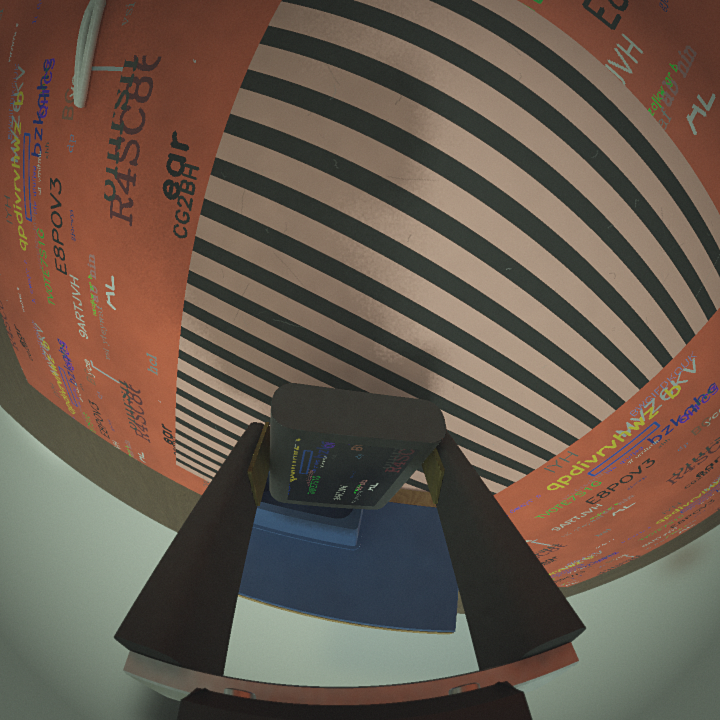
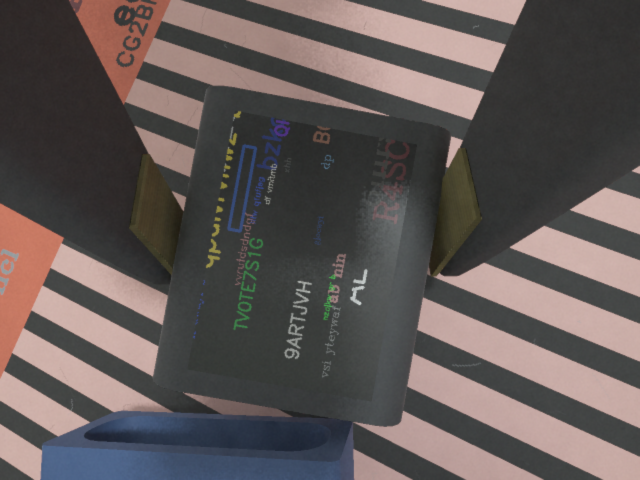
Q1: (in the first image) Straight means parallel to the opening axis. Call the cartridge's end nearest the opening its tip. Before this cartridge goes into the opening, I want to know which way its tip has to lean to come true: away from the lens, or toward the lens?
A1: Toward the lens
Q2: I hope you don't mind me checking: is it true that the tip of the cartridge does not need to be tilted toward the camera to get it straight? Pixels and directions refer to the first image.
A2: No
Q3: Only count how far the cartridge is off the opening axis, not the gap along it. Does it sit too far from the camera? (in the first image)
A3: No.
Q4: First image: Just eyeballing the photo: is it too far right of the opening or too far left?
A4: It's too far right.
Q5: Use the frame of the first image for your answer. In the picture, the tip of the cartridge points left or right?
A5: left
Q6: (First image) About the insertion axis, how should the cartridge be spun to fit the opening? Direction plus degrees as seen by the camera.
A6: CW 12°
